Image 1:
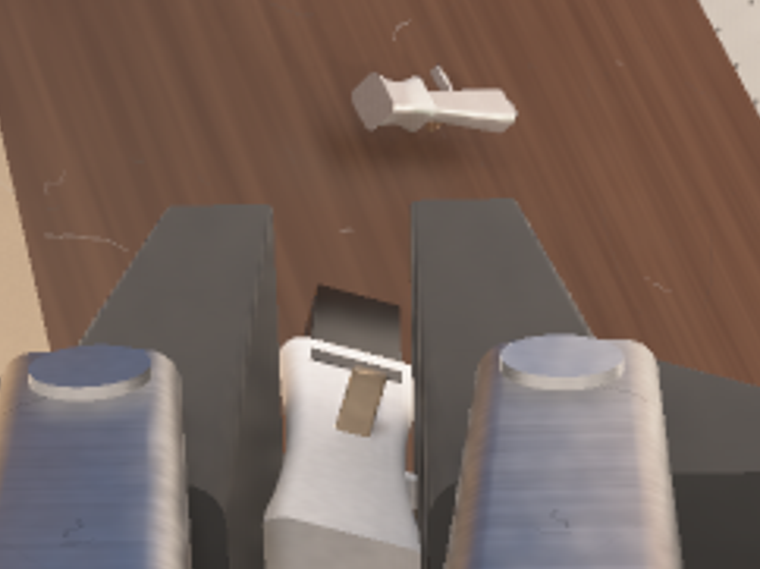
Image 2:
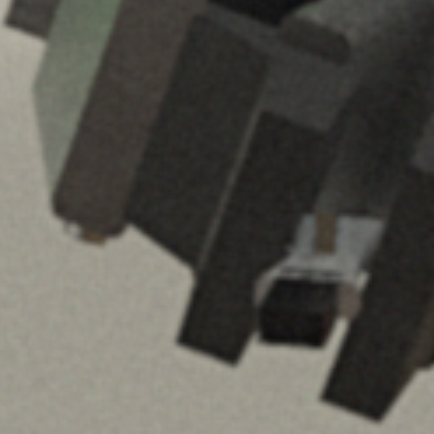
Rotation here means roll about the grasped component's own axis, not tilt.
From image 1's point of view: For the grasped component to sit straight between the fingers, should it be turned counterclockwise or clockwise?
Counterclockwise

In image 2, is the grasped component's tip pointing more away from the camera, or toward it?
Toward

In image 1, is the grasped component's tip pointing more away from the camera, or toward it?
Away
